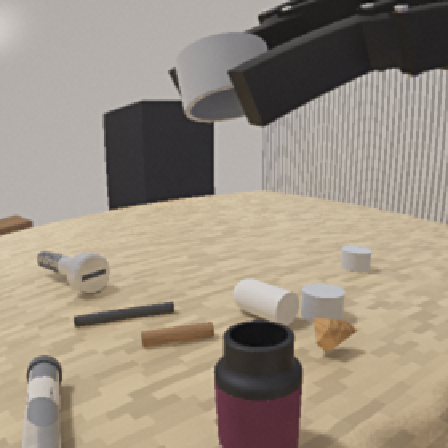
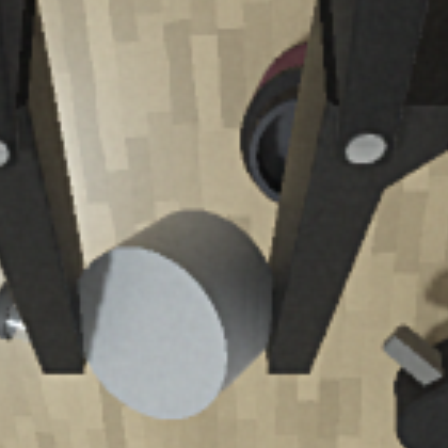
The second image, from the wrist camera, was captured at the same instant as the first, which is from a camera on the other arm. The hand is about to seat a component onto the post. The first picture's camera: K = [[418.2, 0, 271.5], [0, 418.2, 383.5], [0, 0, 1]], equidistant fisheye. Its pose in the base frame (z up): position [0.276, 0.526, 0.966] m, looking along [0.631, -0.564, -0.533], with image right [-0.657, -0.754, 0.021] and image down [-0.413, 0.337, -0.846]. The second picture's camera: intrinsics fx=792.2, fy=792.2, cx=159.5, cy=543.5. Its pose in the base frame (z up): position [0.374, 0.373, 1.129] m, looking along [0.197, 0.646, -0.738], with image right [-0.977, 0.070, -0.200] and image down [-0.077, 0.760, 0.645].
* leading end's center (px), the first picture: (232, 104)
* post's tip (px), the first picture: (258, 333)
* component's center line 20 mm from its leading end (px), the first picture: (221, 57)
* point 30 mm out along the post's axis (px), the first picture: (259, 257)
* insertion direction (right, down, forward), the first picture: [-0.02, 0.85, 0.53]
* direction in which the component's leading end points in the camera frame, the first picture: [0.20, 0.94, 0.28]
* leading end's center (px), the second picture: (203, 294)
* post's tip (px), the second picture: (298, 155)
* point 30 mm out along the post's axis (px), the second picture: (289, 190)
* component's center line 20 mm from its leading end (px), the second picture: (149, 336)
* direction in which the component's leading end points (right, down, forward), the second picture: [0.52, -0.58, 0.63]
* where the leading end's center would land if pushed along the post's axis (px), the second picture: (252, 167)
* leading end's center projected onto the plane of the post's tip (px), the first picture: (233, 325)

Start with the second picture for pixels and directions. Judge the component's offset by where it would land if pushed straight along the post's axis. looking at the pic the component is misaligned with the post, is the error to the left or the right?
to the left

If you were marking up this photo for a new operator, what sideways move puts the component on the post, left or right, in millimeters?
Right, 10.9 mm

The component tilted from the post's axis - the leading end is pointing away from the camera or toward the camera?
toward

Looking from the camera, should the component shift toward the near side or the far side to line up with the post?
Near side

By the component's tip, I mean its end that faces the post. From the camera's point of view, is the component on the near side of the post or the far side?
The far side.
